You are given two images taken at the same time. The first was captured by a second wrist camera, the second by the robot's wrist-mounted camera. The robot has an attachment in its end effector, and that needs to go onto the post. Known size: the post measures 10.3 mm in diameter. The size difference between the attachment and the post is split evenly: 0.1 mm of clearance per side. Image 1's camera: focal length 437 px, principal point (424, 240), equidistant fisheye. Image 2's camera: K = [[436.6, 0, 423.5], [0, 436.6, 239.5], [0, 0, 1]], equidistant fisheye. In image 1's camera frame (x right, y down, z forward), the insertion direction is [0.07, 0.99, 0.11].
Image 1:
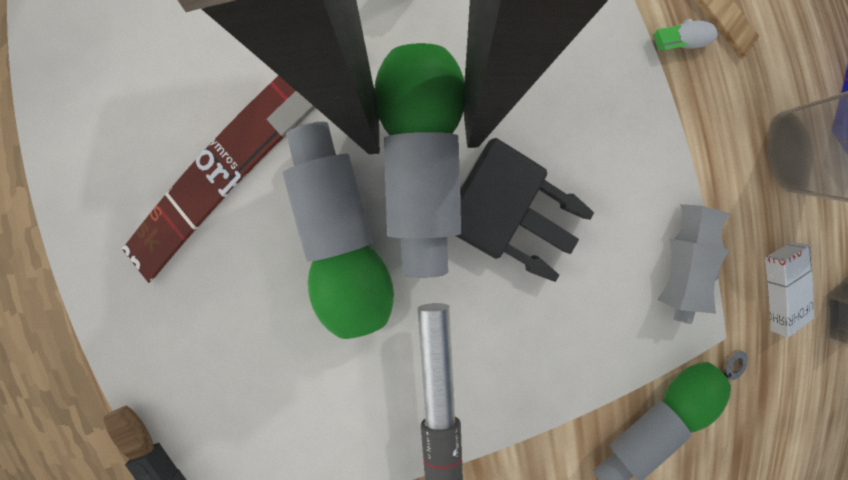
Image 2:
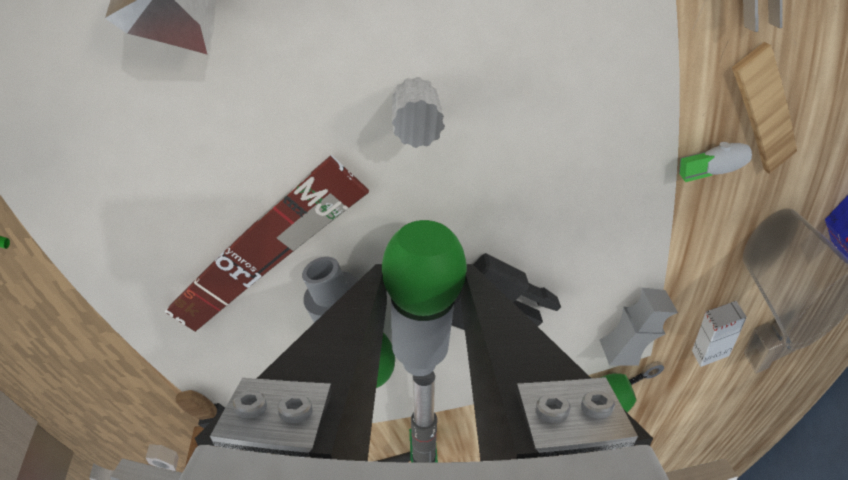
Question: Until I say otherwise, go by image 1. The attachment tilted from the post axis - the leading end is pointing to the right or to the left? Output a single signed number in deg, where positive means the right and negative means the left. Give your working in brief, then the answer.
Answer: Leading end at (425, 273)
50 mm back along its center line: (420, 112)
If it were straight, that would be at (414, 113)
The difference has a component of 5.7 px to the right
At about 3.24 px/mm, that's 5.7 / 3.24 = 1.8 mm
Its tail end leans asin(1.8 / 50) = 2° that way, so its leading end points to the left
Answer: -2
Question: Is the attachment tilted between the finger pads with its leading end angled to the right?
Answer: no
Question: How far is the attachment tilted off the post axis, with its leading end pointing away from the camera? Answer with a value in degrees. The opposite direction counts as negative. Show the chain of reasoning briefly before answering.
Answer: Leading end at (425, 273)
50 mm back along its center line: (420, 112)
If it were straight, that would be at (414, 113)
The difference has a component of 0.3 px nearer to the camera
At about 0.57 px/mm, that's 0.3 / 0.57 = 0.5 mm
Its tail end leans asin(0.5 / 50) = 1° that way, so its leading end points further from the camera
Answer: 1
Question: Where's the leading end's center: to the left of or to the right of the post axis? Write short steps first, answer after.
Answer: Leading end at (425, 273), post at (433, 307)
Gap along the axis ≈ 11.2 mm
Pushed straight on, it lands at (427, 307)
Its miss has a component of 5.9 px to the left
Scale that way ≈ 3.14 px/mm
Offset = 5.9 / 3.14 = 1.9 mm
Answer: left
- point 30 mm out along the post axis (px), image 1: (427, 213)
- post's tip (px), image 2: (423, 376)
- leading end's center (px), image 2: (419, 362)
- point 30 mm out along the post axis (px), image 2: (423, 336)
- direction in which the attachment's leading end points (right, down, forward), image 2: [-0.03, 0.77, 0.64]
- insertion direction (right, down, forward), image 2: [0.00, 0.77, 0.64]
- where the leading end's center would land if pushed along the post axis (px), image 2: (419, 376)
